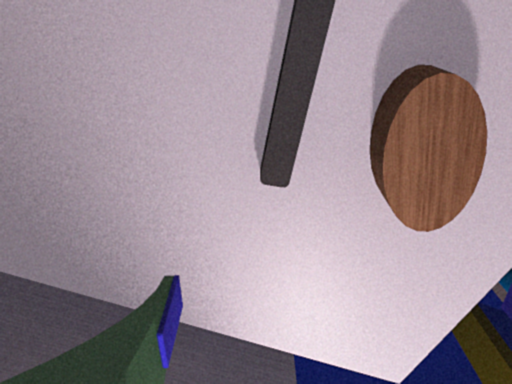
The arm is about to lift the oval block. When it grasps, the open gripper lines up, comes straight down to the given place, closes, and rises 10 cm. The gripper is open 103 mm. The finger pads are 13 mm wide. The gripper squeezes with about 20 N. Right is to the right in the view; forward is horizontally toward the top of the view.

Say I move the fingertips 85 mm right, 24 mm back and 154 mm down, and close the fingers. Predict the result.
It's held firmly, and lifts cleanly.

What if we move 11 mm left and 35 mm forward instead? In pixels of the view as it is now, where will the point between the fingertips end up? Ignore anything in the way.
(318, 192)

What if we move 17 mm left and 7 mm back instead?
(290, 307)

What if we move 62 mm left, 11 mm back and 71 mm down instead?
(188, 205)

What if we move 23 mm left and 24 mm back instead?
(270, 341)

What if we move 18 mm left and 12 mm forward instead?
(290, 261)

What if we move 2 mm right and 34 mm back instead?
(338, 361)

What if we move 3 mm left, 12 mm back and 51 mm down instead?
(309, 229)
